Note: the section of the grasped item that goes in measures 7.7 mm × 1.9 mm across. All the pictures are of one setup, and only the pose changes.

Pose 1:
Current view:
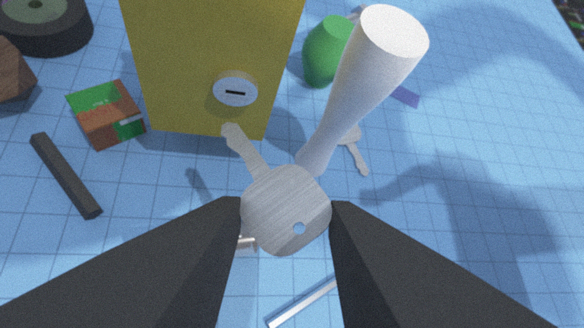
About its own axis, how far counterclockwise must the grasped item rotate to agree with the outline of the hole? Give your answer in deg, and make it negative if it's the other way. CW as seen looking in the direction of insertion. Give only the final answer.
-21.7
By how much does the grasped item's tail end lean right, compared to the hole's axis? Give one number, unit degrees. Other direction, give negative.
32.9
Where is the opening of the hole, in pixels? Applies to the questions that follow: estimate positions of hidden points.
(235, 92)
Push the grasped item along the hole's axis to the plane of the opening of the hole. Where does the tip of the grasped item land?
(227, 93)
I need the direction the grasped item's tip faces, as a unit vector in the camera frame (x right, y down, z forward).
[-0.57, -0.74, 0.35]

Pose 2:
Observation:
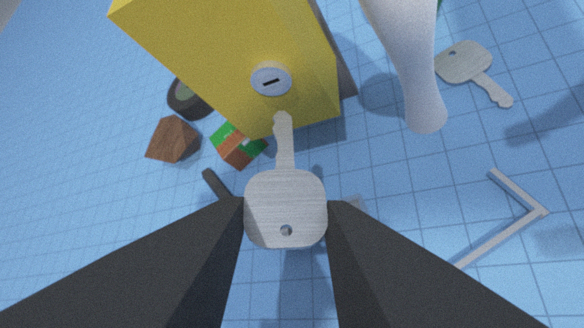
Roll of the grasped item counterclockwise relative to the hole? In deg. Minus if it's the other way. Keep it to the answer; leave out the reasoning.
-29.0
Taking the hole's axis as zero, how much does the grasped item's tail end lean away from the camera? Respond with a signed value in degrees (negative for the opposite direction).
-1.2
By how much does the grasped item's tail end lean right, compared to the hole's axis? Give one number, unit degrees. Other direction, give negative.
2.9
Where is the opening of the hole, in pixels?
(271, 82)
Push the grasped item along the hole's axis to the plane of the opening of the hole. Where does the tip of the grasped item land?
(282, 78)
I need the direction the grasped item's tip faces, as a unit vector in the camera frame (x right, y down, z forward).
[-0.05, -0.87, 0.48]

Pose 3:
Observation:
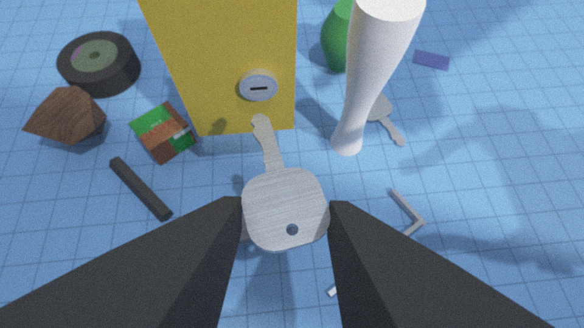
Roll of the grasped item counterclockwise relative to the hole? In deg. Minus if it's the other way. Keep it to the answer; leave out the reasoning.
-1.2
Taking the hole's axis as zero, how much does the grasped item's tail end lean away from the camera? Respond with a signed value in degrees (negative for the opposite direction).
-1.4
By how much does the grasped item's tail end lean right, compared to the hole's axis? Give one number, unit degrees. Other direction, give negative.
10.3
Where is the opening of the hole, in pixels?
(258, 88)
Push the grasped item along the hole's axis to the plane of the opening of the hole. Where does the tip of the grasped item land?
(254, 71)
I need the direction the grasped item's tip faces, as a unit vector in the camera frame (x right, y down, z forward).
[-0.28, -0.84, 0.46]

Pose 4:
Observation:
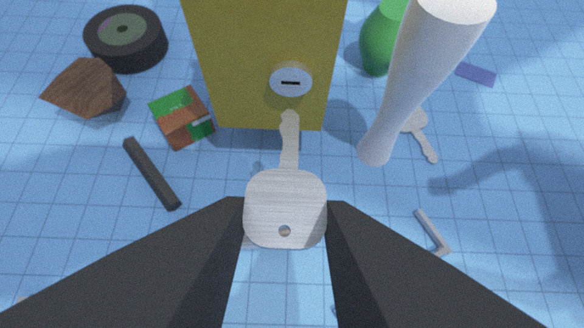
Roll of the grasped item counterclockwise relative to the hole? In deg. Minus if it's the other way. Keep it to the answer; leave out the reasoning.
0.0
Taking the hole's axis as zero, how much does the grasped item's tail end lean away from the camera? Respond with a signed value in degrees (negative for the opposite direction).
0.0
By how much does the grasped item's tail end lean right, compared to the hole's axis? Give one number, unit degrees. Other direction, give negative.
0.0
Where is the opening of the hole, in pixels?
(290, 82)
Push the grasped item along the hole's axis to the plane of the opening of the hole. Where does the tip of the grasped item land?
(290, 82)
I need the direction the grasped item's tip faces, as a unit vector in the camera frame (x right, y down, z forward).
[0.03, -0.89, 0.46]
